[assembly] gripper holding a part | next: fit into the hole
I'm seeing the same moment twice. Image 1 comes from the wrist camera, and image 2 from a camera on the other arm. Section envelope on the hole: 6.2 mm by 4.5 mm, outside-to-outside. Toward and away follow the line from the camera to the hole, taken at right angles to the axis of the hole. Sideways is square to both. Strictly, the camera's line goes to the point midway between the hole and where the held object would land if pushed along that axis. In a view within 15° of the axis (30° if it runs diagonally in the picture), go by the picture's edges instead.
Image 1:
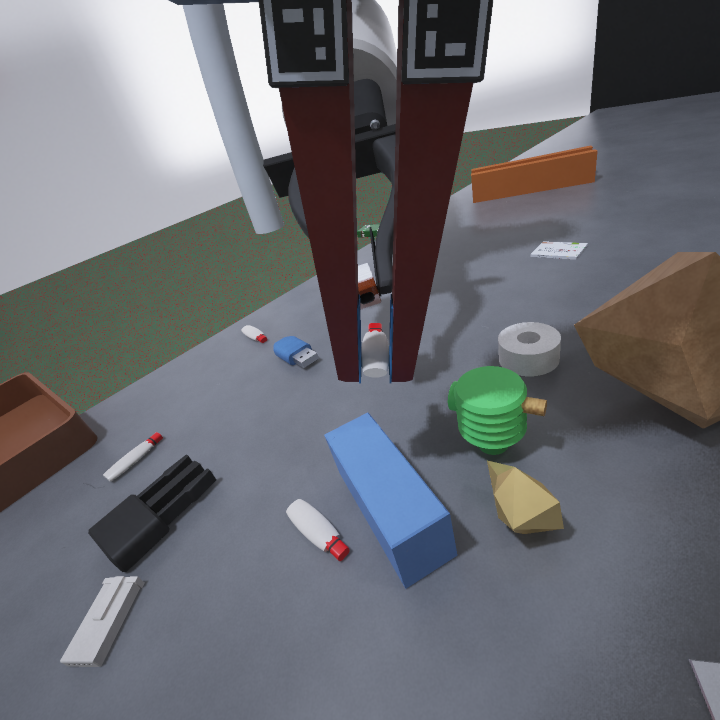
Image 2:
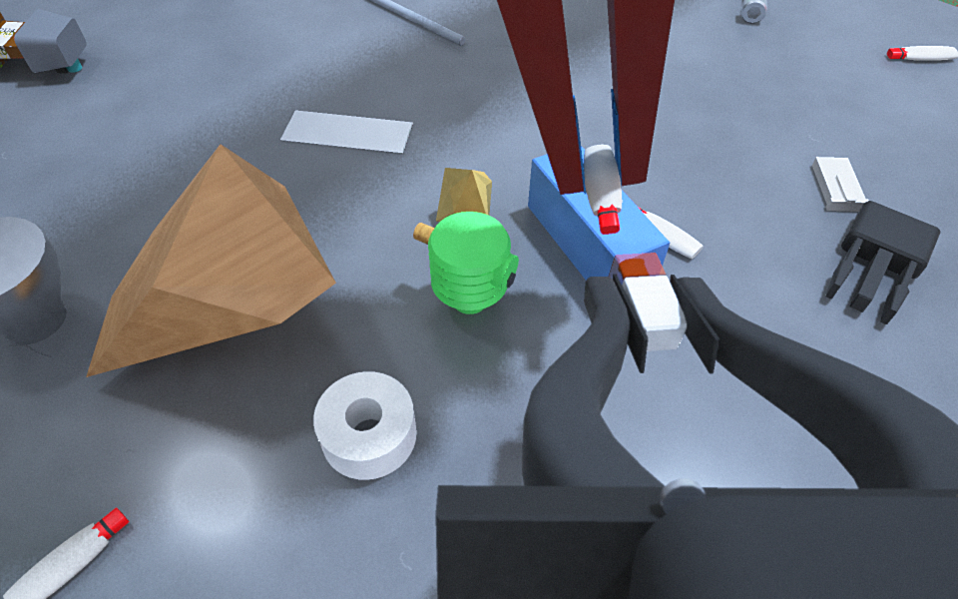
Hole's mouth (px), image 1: (366, 298)
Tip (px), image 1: (375, 326)
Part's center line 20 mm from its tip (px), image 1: (375, 353)
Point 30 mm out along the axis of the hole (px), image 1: (378, 336)
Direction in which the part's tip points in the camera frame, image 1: [0.03, -0.54, 0.84]
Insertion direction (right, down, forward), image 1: [-0.13, -0.59, 0.80]
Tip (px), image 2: (610, 229)
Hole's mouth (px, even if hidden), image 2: (631, 265)
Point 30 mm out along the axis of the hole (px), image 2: (599, 189)
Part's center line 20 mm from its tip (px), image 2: (601, 177)
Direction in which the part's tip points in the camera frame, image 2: [0.01, 0.81, -0.58]
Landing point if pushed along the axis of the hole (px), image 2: (628, 275)
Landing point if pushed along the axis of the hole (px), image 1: (368, 305)

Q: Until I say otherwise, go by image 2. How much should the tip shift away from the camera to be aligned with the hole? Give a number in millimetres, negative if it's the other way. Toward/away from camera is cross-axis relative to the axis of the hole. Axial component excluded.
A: -3.4

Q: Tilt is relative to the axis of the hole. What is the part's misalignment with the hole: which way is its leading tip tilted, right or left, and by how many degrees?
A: Left, 10 degrees

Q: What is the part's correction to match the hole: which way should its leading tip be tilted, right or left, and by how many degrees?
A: Right, 10 degrees

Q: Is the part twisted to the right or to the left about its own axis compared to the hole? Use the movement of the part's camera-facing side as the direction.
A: Left

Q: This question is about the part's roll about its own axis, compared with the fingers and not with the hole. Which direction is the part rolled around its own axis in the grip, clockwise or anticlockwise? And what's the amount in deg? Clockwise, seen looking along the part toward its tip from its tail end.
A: 0 degrees

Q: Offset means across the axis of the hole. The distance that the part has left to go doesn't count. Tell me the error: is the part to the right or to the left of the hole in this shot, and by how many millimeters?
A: To the left, 1.6 millimeters

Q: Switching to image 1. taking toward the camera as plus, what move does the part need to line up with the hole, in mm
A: +3.8 mm
